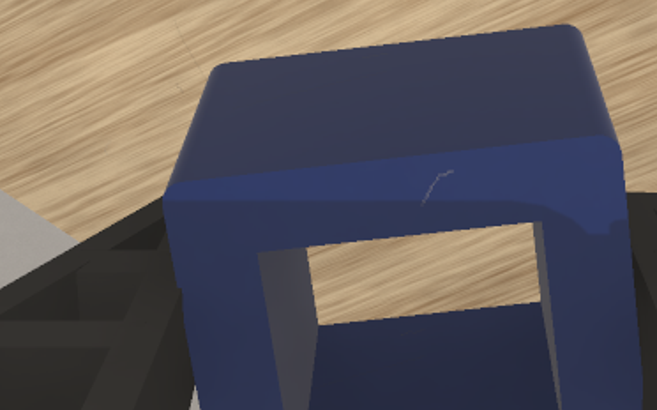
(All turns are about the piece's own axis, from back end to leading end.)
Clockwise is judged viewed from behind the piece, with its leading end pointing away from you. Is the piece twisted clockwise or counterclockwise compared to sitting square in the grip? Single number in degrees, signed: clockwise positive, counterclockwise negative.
-7

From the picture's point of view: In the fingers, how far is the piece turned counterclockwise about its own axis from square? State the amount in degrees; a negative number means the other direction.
7
